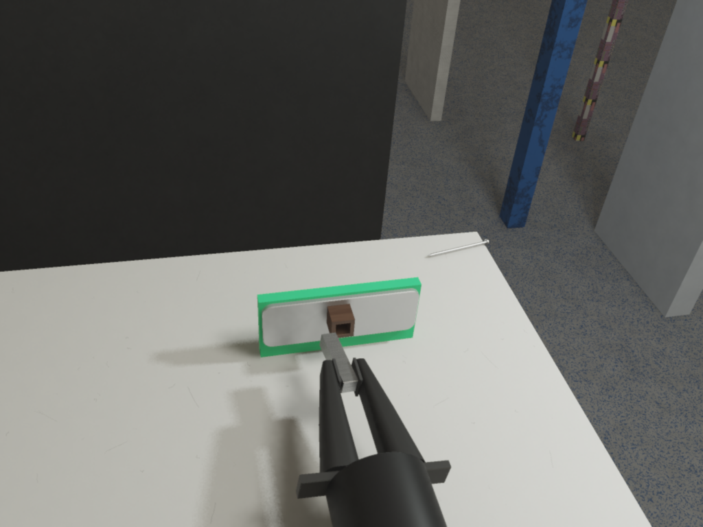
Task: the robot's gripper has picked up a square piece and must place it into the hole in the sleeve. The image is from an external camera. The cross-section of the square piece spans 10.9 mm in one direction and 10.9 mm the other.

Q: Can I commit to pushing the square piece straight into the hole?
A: Not yet. Tilt the square piece's back end 7° left, pivoting on its tip. Roll it 7° counterclockwise, as seen from its back end. Move the square piece 13.1 mm right and 8.1 mm away from the camera. Then guide it straight in.

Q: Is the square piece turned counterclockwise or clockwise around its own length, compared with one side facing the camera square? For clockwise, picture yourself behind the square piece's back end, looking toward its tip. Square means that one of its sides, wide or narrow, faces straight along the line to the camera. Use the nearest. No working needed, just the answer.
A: Clockwise

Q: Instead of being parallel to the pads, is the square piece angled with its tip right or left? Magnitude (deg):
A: Left, 7°
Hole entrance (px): (343,329)
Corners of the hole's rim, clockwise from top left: (336,324), (350,323), (349,333), (335,335)
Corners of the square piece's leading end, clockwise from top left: (321,334), (334,332), (332,342), (319,344)
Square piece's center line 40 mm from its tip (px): (345,378)
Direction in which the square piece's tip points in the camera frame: [-0.34, -0.61, 0.72]
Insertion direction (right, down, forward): [-0.23, -0.63, 0.74]
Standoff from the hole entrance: 11.7 mm
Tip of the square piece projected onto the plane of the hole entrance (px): (324,327)
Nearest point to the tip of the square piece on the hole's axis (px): (346,340)
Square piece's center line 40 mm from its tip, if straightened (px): (339,379)
